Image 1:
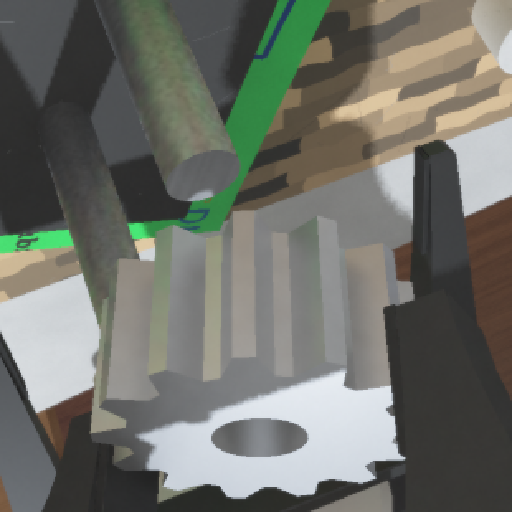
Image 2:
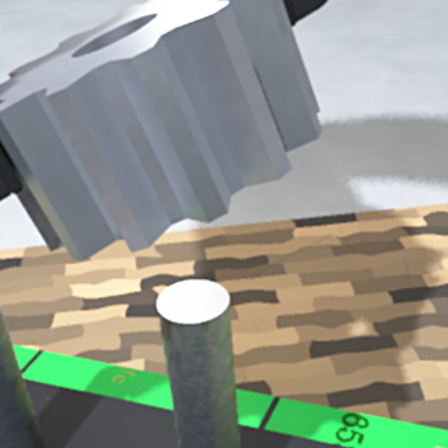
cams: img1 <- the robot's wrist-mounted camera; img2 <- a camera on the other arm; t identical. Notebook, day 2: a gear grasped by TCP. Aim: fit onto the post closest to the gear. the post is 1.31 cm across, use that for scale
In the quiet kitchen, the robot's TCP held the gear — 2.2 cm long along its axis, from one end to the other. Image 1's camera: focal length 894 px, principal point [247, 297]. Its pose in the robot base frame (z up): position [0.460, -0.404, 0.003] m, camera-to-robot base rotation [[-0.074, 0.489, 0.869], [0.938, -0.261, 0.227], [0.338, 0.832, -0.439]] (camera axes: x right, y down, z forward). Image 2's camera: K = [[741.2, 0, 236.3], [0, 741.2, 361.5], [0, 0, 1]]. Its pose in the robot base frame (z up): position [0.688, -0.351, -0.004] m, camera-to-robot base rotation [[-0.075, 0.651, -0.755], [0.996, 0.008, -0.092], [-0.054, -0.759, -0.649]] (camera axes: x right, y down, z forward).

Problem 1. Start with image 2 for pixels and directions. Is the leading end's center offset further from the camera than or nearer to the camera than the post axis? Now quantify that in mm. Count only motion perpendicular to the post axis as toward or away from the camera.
1.0 mm nearer
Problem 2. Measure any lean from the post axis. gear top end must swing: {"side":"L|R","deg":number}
{"side":"R","deg":19}
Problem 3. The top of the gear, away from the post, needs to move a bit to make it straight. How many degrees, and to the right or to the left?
19° to the right
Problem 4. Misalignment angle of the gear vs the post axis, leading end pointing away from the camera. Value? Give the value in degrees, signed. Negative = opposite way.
-8
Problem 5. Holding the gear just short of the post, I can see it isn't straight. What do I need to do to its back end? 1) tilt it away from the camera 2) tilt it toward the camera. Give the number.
2
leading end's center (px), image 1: [257, 305]
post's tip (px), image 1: [203, 176]
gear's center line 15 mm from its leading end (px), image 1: [259, 392]
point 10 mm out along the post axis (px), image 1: [223, 224]
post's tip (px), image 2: [193, 300]
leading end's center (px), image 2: [180, 174]
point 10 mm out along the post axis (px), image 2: [187, 253]
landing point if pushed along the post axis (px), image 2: [195, 303]
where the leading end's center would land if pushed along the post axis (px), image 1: [206, 179]
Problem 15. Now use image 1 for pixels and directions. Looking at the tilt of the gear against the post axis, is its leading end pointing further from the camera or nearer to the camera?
further
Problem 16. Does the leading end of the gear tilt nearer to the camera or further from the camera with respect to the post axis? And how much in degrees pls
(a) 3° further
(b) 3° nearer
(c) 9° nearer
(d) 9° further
d
